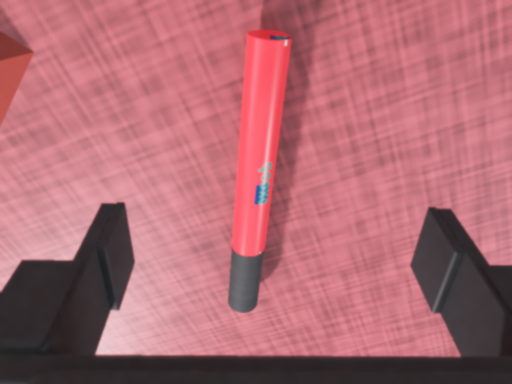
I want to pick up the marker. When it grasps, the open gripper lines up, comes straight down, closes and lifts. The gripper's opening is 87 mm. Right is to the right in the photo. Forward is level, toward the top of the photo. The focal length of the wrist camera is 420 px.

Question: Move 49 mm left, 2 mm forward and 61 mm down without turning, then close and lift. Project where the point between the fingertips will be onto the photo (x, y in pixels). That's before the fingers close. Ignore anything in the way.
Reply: [152, 141]

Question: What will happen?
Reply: A finger hits the marker on the way in.

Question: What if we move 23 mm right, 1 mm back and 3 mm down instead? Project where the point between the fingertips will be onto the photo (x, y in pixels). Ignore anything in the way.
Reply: [350, 229]

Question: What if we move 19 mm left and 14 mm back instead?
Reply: [215, 270]

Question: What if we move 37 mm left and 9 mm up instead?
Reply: [147, 256]
